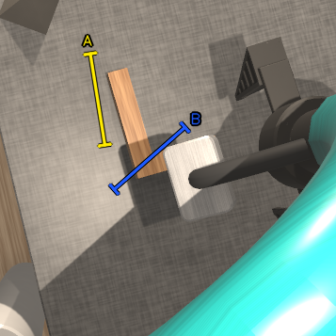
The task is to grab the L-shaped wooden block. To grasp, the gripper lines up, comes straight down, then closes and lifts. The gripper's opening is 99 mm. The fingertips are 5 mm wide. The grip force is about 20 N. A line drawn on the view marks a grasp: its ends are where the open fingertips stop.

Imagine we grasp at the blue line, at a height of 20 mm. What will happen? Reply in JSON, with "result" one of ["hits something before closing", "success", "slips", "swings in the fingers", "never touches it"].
{"result": "success"}
